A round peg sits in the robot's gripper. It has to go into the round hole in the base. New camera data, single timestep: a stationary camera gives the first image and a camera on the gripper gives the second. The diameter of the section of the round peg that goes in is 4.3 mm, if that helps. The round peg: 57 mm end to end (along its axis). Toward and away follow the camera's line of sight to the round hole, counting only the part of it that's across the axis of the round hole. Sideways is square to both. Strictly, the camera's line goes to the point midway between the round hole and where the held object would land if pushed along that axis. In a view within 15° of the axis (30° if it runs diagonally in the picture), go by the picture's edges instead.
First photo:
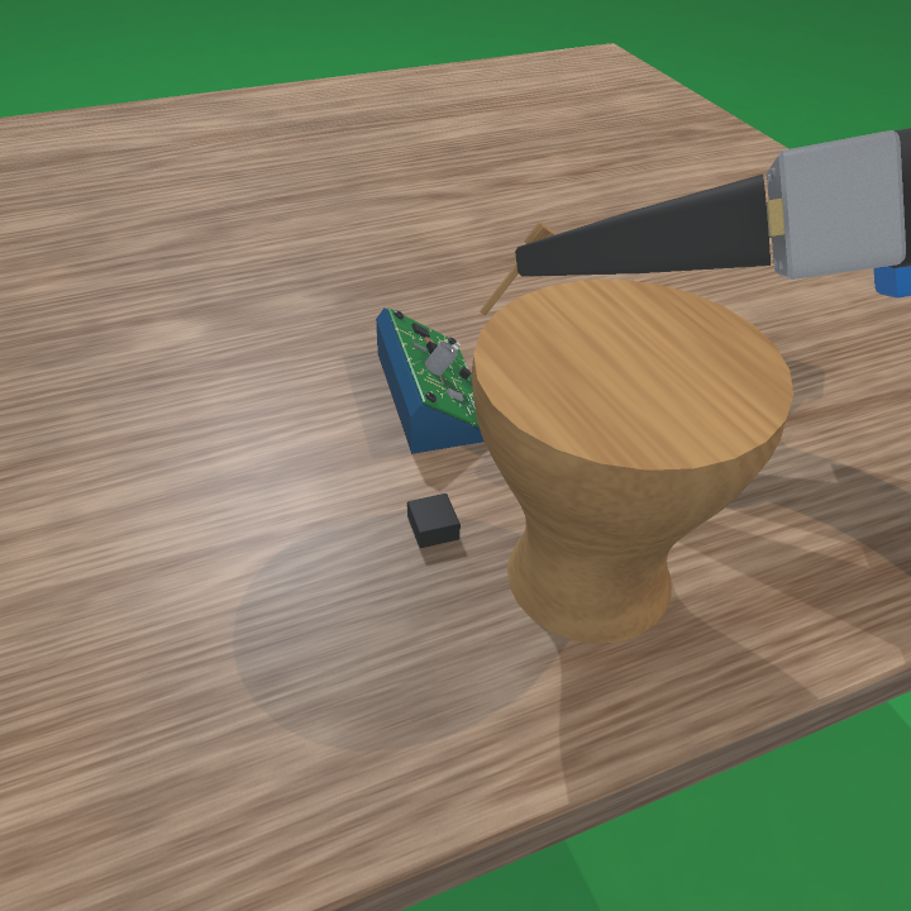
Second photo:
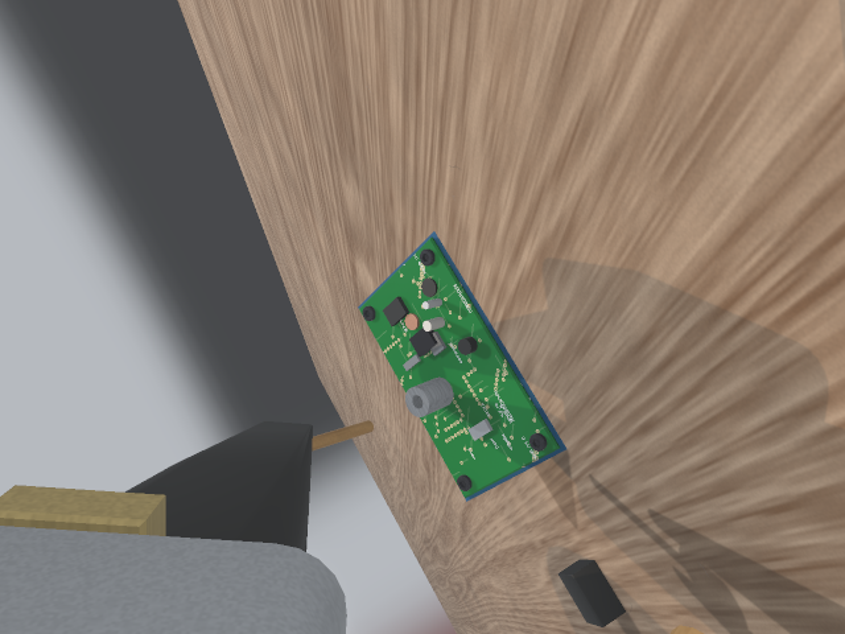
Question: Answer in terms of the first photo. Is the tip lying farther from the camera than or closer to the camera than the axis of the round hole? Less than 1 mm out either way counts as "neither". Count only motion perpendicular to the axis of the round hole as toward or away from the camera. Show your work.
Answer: The first photo: tip at [482, 313], round hole at [448, 348]
The second photo: tip at [369, 426], round hole at [416, 402]
Let g be the gap along the axis, d the offset away from the first photo's camera, and s the offset to the right in the first photo
s ≈ 2.4 mm
In the first photo it looks 26.4 mm out along the axis: 0.94 g + 0.34 d = 26.4
In the second photo it looks 1.2 mm across the axis (down is positive): -0.91 d + 0.41 s = 1.2
Solving: g = 28.2 mm, d = -0.2 mm
Answer: neither
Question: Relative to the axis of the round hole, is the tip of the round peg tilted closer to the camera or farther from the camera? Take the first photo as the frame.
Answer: closer
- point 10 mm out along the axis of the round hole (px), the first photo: [459, 335]
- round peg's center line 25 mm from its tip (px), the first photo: [511, 276]
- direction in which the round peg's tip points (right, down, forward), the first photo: [-0.60, 0.72, 0.35]
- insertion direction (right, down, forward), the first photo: [-0.59, 0.69, 0.42]
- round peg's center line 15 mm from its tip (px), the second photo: [336, 436]
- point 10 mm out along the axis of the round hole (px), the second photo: [399, 409]
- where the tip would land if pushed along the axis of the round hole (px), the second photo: [421, 403]
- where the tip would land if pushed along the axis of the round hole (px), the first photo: [452, 351]
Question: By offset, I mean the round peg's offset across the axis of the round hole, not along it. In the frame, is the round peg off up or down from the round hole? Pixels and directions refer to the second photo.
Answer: down
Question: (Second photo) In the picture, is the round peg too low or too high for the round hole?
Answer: It's too low in the picture.
